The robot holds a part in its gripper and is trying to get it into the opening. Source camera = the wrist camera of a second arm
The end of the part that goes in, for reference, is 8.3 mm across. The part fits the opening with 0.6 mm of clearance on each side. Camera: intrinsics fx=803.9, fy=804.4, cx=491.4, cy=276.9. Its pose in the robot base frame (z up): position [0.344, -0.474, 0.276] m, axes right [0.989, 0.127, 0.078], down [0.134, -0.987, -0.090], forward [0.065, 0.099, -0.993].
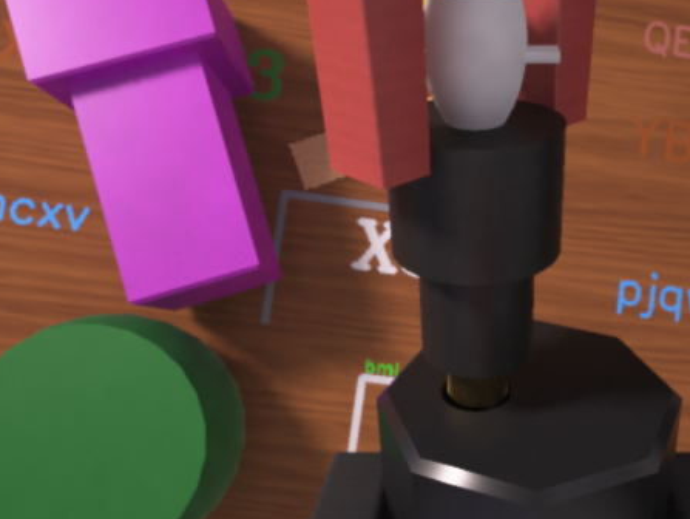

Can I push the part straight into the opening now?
Yes. It's lined up and straight, so slide it straight in.
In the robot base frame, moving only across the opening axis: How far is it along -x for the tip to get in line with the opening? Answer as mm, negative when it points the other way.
0
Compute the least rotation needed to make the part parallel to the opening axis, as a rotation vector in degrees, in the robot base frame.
[0, 0, 0]
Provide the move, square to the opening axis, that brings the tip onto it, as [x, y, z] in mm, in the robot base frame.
[-0.2, 0.1, -0.2]
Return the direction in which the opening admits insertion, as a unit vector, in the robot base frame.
[0.15, -0.83, -0.54]
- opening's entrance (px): [476, 389]
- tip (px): [477, 389]
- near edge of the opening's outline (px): [476, 410]
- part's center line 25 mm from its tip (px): [476, 221]
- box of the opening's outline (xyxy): [442, 370, 510, 410]
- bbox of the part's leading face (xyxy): [449, 373, 506, 407]
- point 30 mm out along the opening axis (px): [474, 183]
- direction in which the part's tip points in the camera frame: [0.00, 0.89, 0.46]
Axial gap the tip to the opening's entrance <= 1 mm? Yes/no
yes
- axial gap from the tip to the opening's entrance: 0 mm
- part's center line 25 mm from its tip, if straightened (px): [476, 221]
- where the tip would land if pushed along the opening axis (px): [477, 390]
